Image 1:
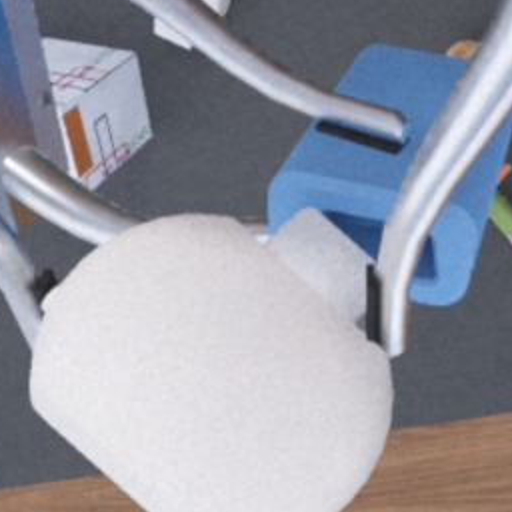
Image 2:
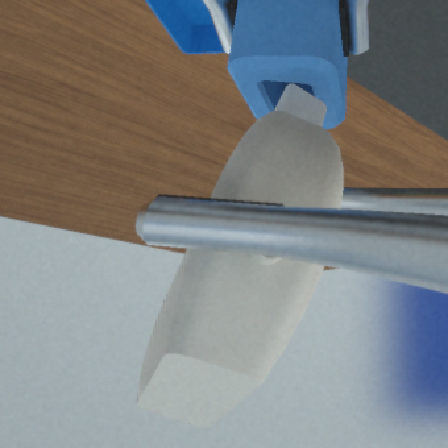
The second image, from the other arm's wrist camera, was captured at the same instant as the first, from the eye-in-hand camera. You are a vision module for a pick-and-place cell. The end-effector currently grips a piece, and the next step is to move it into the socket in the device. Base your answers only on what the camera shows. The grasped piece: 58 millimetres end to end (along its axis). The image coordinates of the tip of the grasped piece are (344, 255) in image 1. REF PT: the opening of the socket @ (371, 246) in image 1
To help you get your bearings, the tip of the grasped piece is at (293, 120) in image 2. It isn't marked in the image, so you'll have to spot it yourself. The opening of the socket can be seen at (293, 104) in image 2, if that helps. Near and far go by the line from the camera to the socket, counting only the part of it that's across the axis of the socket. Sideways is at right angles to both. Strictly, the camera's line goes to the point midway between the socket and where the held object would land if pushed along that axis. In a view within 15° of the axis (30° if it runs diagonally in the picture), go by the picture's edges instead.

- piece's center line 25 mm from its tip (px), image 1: (261, 340)
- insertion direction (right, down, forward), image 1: [0.28, -0.65, 0.70]
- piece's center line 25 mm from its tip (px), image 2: (259, 211)
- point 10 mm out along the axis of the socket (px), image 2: (290, 142)
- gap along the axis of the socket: 5.9 mm
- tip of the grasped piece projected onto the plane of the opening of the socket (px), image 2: (295, 98)
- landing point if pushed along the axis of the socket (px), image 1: (352, 237)
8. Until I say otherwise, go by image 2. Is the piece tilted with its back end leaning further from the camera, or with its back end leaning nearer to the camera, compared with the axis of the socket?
nearer
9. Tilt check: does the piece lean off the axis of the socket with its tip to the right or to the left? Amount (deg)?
12 deg right
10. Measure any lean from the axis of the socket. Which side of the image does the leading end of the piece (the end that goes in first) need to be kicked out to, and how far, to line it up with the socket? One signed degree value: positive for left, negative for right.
12°
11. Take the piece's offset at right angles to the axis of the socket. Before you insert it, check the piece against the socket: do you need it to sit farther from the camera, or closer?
Farther
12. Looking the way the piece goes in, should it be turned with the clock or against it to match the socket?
Against it
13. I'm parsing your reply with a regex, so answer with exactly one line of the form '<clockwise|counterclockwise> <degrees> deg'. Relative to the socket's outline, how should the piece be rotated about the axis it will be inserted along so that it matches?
counterclockwise 24 deg
